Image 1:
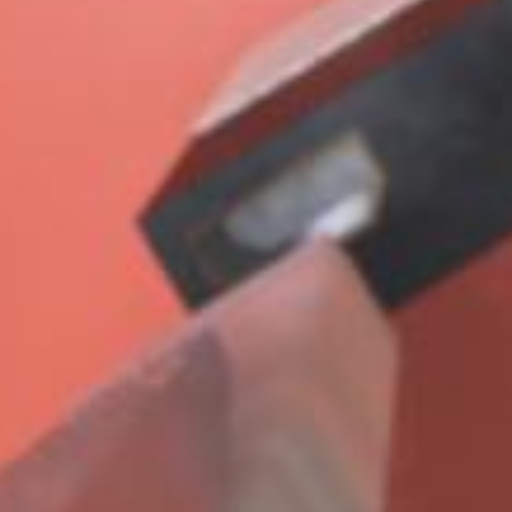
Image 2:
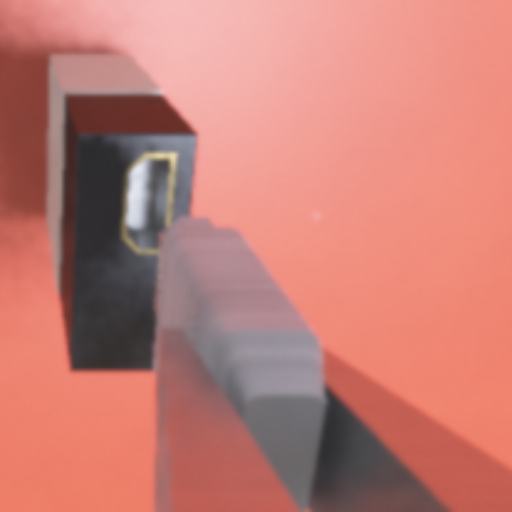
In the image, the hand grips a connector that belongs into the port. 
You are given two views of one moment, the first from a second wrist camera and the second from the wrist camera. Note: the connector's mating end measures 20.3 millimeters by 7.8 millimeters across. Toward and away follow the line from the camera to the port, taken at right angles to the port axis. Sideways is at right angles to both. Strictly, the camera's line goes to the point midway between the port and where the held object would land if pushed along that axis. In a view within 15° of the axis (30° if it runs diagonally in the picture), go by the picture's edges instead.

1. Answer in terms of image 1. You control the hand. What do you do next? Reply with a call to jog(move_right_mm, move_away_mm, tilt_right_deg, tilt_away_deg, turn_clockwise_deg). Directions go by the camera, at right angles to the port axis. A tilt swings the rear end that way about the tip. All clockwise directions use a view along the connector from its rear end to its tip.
jog(-0.1, 0.1, 0, 0, 0)
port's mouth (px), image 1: [292, 219]
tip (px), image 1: [254, 326]
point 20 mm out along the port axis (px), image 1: [266, 290]
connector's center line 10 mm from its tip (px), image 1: [236, 377]
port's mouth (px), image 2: [148, 205]
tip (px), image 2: [179, 270]
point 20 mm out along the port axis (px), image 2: [169, 247]
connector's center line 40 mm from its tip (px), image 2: [260, 435]
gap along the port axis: 28.4 mm
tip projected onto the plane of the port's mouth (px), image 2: [147, 205]
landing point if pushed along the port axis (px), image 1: [293, 219]
